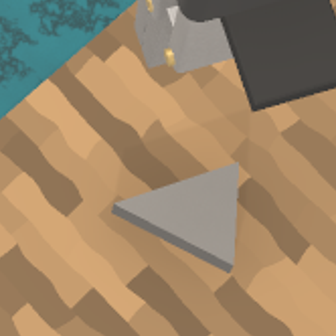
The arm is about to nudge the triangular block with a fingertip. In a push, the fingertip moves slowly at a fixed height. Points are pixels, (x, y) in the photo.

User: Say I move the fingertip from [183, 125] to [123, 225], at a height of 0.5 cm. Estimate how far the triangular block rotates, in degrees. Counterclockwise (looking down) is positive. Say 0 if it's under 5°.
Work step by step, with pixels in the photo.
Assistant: In the photo, it goes mostly down.
The center of mass is at [193, 214].
The push's line passes left of the center of mass.
Pushing down, left of the center of mass, turns it counterclockwise.
Answer: 30
